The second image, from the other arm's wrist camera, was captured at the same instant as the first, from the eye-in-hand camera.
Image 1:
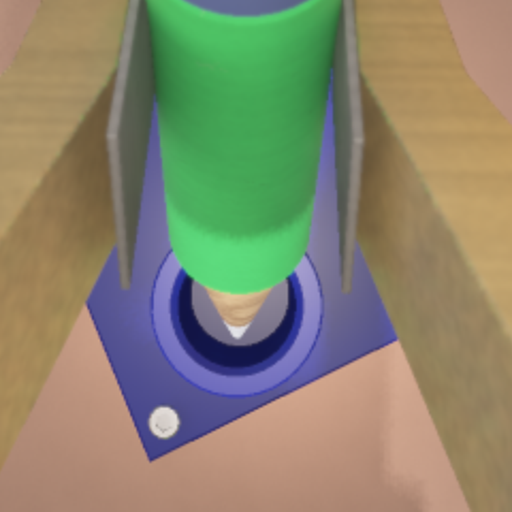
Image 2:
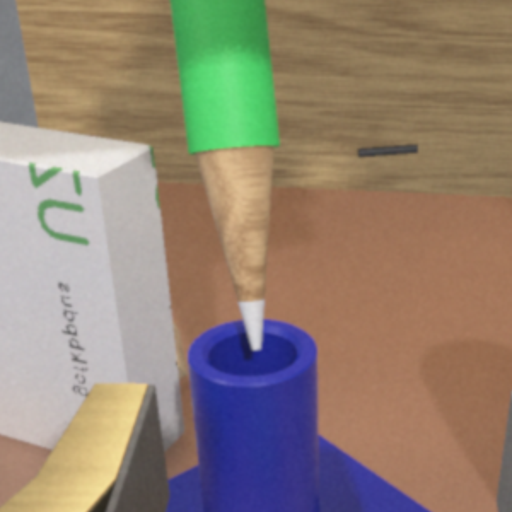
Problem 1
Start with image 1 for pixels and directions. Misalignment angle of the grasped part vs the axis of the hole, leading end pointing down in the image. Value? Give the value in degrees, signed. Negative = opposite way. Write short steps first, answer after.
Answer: Leading end at [237, 332]
50 mm back along its center line: [240, 174]
If it were straight, that would be at [230, 367]
The difference has a component of 192.1 px up in the image
At about 9.93 px/mm, that's 192.1 / 9.93 = 19.3 mm
Its rear end leans asin(19.3 / 50) = 23° that way, so its leading end points down in the image
Answer: 23
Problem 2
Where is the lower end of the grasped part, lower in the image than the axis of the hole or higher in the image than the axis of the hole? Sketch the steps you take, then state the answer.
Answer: Leading end at [237, 332], hole at [236, 305]
Gap along the axis ≈ 2.1 mm
Pushed straight in, it lands at [237, 331]
Its miss has a component of 25.6 px down in the image
Scale that way ≈ 7.31 px/mm
Offset = 25.6 / 7.31 = 3.5 mm
Answer: Lower
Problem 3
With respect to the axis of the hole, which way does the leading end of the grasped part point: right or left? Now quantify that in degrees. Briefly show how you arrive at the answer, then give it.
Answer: Leading end at [237, 332]
50 mm back along its center line: [240, 174]
If it were straight, that would be at [230, 367]
The difference has a component of 8.1 px right
At about 9.54 px/mm, that's 8.1 / 9.54 = 0.8 mm
Its rear end leans asin(0.8 / 50) = 1° that way, so its leading end points left
Answer: Left, 1°
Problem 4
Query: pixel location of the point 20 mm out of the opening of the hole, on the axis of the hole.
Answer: [234, 313]
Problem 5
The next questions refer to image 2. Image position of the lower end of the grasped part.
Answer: [256, 348]
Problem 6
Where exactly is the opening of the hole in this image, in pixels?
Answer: [252, 349]
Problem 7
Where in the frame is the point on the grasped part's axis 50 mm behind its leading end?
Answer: [226, 74]
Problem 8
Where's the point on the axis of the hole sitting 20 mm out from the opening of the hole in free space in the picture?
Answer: [247, 254]
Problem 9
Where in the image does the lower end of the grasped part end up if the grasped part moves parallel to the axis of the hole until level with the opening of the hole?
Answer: [257, 358]
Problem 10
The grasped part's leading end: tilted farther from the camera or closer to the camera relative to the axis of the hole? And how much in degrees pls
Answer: Closer, 23°
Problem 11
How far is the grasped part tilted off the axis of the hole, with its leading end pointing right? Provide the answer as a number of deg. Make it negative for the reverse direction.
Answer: 3
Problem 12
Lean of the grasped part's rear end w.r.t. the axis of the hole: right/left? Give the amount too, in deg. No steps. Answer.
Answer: Left, 3°
